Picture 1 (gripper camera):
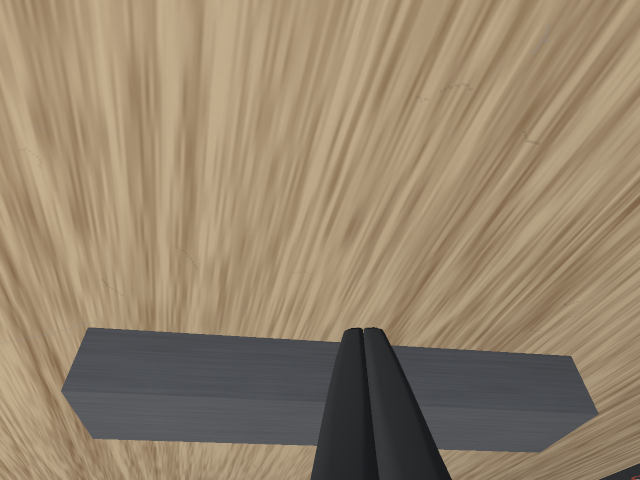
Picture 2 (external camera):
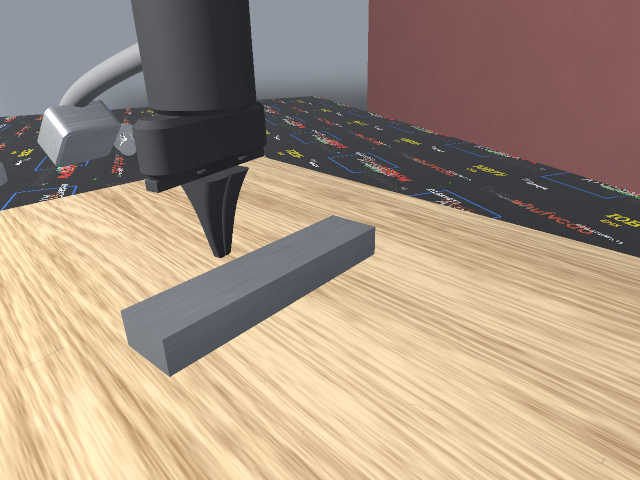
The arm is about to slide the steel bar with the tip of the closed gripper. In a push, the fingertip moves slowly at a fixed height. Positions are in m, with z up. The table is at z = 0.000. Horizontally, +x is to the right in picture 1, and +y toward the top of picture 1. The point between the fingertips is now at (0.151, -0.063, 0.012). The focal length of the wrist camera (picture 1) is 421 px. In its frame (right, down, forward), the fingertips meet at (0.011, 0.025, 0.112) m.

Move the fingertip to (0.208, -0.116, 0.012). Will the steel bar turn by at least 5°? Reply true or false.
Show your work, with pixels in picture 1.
The push goes from (362, 332) to (511, 409).
In picture 1, it goes mostly right.
The center of mass is at (337, 396). Projected to the push's height, it's at (337, 401).
The push's line passes above the center of mass.
Pushing right, above the center of mass, turns it clockwise.
Answer: true
